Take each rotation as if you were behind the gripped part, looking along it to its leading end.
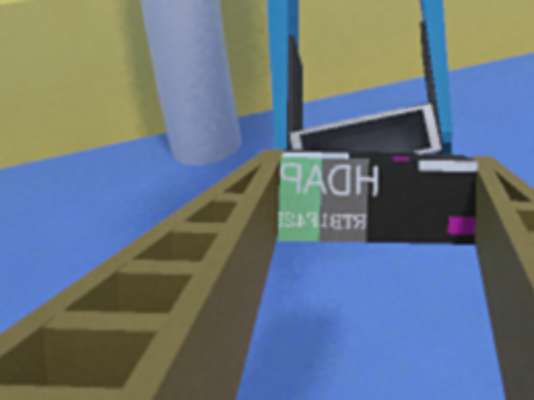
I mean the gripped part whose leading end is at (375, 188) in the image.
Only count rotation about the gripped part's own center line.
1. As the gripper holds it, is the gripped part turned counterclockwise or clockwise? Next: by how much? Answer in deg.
0 degrees
